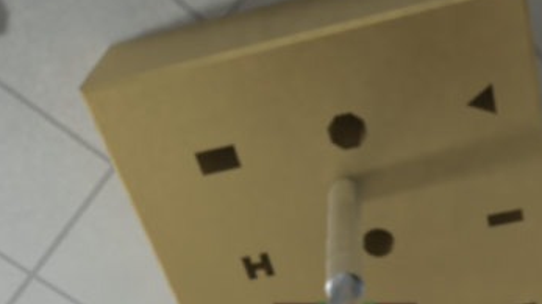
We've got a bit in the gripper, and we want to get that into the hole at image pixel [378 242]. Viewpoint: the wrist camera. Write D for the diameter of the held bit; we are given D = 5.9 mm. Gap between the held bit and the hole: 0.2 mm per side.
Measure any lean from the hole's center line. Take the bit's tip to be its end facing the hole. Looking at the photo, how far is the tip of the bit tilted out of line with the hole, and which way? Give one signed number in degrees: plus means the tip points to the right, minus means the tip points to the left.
-3°
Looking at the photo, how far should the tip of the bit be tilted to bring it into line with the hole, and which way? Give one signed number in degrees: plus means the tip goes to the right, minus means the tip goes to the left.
3°
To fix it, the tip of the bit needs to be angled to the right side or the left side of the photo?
It needs to be angled to the right side.
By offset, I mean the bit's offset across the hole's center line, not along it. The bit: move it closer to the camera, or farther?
Farther
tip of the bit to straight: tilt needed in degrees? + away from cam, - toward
-4°
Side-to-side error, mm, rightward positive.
-7 mm
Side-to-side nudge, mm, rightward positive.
7 mm
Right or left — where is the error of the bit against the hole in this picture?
Left
